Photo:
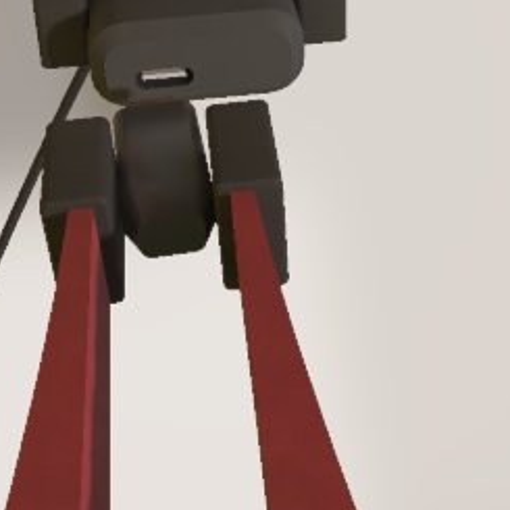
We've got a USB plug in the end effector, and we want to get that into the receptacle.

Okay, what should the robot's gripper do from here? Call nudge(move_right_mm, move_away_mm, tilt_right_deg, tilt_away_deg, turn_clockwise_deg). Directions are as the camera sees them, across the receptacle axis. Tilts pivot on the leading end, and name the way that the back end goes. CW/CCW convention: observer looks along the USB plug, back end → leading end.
nudge(2.2, 0.0, -2, 5, 2)
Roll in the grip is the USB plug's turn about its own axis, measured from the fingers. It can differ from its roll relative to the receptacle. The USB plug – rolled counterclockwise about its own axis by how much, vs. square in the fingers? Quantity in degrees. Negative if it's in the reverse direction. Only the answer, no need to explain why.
0.2
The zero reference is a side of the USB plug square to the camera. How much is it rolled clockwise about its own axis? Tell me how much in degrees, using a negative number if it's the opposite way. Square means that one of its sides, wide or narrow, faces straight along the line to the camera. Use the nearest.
0.8
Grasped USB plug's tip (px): (152, 105)
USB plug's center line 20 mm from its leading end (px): (162, 171)
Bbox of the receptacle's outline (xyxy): [135, 67, 193, 89]
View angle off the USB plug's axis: 26.2°
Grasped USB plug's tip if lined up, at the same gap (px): (167, 103)
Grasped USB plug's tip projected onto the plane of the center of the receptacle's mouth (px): (150, 79)
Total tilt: 5.1°
